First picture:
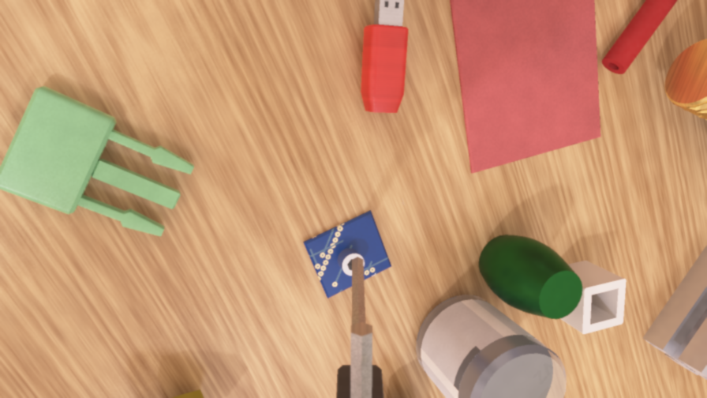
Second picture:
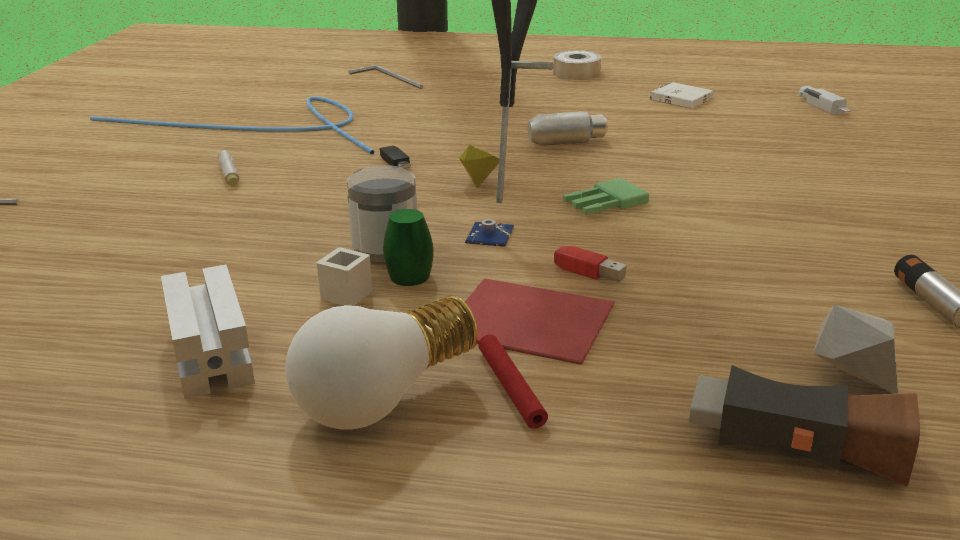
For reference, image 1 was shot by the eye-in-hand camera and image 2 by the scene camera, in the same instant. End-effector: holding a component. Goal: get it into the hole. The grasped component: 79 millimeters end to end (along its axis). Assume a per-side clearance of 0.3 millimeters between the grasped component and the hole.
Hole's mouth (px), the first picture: (353, 264)
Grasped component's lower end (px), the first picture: (357, 261)
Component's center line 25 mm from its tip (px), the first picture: (358, 303)
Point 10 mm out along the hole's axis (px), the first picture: (362, 275)
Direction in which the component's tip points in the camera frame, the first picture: [0.00, -0.35, 0.94]
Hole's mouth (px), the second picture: (488, 222)
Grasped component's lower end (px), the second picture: (499, 202)
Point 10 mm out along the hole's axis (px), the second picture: (488, 206)
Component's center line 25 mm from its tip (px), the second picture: (502, 158)
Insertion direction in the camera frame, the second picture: [0.01, 0.88, 0.47]
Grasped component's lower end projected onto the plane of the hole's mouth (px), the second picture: (499, 222)
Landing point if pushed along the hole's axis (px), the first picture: (346, 249)
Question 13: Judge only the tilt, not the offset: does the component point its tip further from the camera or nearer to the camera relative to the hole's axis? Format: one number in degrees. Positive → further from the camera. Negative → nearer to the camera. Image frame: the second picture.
-18
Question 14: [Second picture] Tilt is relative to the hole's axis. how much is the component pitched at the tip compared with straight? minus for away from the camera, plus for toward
+18°
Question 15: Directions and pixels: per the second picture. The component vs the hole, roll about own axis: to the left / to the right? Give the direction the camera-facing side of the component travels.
Left
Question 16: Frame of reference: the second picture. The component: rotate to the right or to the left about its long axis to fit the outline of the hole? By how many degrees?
Right, 20°
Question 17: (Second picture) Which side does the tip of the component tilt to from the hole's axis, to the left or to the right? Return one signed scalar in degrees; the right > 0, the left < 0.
-4
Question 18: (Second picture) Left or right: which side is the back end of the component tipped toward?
Right
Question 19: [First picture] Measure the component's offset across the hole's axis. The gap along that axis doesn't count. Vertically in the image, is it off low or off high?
High
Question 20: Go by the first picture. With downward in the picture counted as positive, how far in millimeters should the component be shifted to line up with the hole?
+6 mm
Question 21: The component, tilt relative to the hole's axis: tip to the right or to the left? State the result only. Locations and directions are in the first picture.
Right
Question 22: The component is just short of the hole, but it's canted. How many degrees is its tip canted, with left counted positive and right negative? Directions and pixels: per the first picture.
-18°
